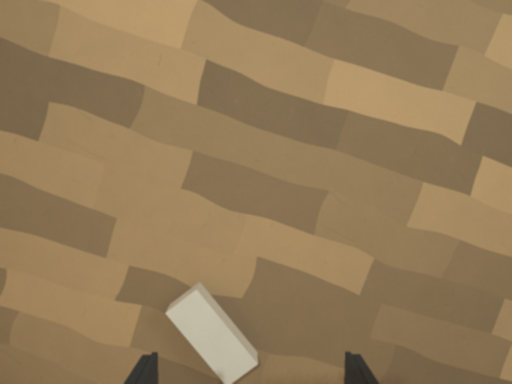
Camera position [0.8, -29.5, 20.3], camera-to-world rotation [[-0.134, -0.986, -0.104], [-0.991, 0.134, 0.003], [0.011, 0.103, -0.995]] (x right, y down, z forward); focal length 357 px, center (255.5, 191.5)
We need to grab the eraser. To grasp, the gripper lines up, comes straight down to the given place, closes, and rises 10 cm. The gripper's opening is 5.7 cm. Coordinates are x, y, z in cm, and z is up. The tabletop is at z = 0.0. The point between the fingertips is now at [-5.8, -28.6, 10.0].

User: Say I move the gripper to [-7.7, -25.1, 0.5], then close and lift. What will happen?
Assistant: It's held firmly, and lifts cleanly.

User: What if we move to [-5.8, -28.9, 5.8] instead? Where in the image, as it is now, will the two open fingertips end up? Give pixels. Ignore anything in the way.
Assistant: [191, 310] and [326, 310]
